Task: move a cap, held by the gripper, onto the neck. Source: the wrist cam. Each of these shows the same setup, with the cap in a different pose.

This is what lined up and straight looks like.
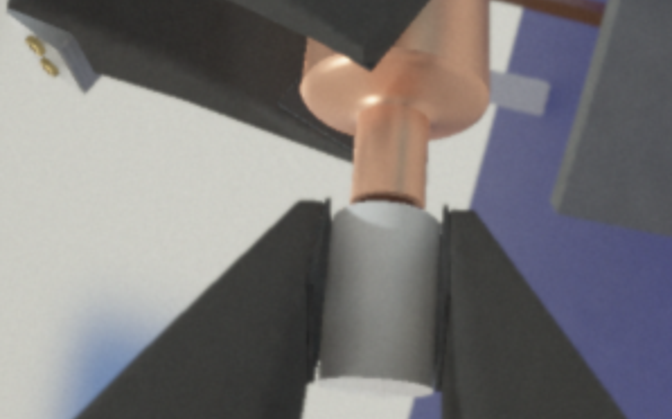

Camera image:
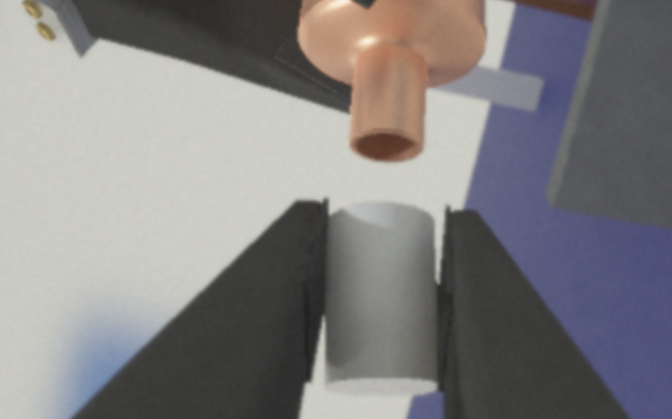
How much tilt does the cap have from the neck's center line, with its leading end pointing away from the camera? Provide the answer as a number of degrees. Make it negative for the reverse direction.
0

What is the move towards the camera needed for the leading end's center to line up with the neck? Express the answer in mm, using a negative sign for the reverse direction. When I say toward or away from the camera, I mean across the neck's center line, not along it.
3.8

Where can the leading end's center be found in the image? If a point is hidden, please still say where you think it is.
(380, 221)

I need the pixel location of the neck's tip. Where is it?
(386, 147)

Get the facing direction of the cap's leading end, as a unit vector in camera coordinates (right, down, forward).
[-0.03, -0.88, 0.47]

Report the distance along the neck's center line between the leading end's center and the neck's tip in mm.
9.2 mm

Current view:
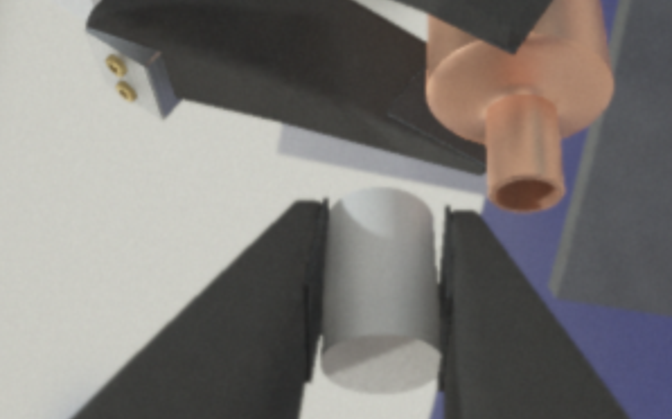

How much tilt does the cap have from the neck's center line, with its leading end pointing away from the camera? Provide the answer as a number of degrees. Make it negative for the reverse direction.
12

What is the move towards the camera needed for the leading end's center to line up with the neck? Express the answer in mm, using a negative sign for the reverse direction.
2.8

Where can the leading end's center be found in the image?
(380, 221)

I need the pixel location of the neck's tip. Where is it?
(526, 195)

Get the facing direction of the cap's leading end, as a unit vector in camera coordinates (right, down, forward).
[-0.04, -0.68, 0.73]

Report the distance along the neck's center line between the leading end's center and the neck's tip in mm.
2.4 mm

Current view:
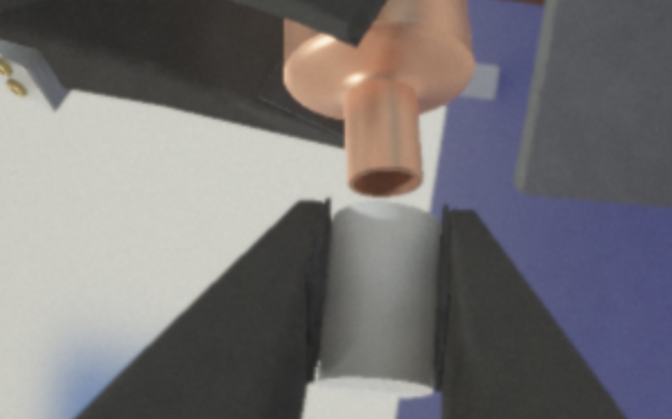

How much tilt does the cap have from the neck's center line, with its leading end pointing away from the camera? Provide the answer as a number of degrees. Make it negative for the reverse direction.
0

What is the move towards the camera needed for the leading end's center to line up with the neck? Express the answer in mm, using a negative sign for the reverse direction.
2.8

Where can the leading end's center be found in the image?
(386, 221)

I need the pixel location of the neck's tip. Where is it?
(385, 183)

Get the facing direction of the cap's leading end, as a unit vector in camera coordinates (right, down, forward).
[0.05, -0.88, 0.47]

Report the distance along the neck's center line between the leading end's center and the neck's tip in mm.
4.3 mm

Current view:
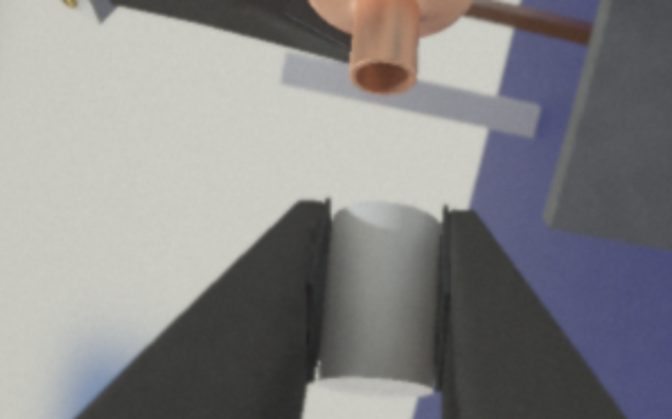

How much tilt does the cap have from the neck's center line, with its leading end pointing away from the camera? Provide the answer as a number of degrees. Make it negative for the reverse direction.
-2

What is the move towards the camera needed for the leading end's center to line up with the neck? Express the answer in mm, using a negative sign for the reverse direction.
-1.8

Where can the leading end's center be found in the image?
(386, 221)

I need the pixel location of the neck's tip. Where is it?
(383, 78)

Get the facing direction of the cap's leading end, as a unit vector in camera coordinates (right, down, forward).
[0.05, -0.88, 0.47]

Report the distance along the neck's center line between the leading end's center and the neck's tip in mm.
24.0 mm

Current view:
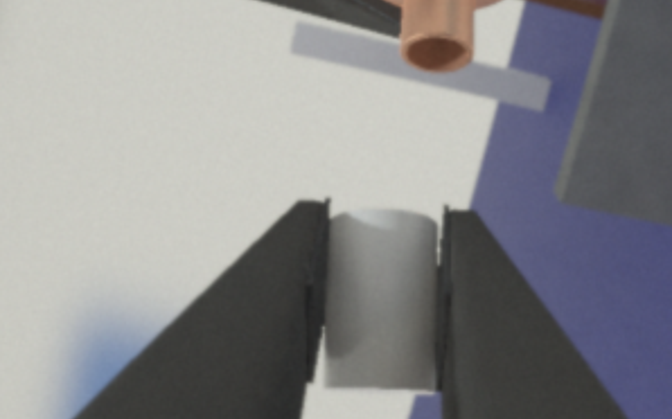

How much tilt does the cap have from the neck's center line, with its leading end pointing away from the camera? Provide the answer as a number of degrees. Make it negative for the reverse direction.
-6

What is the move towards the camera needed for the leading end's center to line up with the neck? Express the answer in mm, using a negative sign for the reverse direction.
7.8

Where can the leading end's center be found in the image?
(383, 222)

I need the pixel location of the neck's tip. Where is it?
(436, 54)

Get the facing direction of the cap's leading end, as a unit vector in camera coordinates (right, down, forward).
[0.02, -0.93, 0.37]

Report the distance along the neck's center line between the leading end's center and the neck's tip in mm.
22.0 mm

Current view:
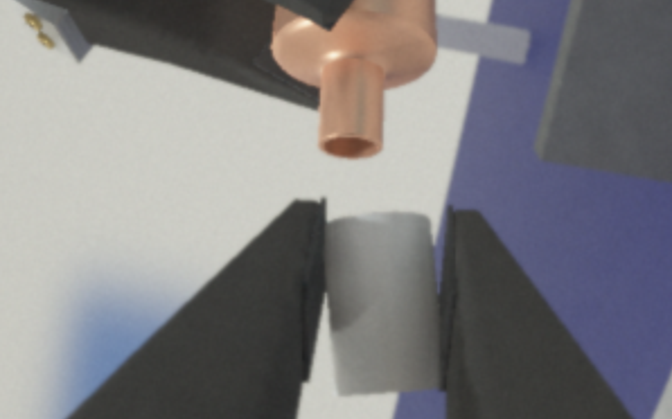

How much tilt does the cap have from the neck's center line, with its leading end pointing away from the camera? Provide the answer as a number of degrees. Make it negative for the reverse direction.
-7

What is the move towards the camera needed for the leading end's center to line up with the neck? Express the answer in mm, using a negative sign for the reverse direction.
-13.6

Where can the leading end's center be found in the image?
(376, 222)

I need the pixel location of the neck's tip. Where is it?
(350, 147)

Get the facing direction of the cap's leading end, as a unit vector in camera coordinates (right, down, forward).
[-0.09, -0.95, 0.30]

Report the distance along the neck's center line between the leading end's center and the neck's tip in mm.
16.4 mm

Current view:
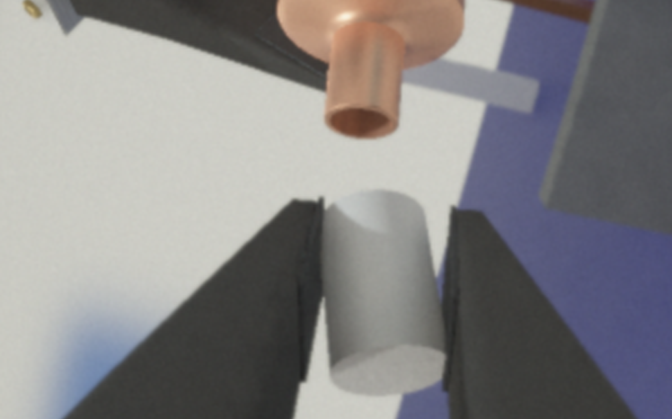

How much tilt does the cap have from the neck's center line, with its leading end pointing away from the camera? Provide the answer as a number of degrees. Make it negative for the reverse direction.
15

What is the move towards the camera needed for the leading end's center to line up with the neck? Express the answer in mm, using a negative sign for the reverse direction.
6.0

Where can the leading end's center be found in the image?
(371, 220)

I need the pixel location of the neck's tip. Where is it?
(360, 123)

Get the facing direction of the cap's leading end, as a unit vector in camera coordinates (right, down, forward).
[-0.13, -0.74, 0.66]

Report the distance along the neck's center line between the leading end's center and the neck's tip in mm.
11.6 mm
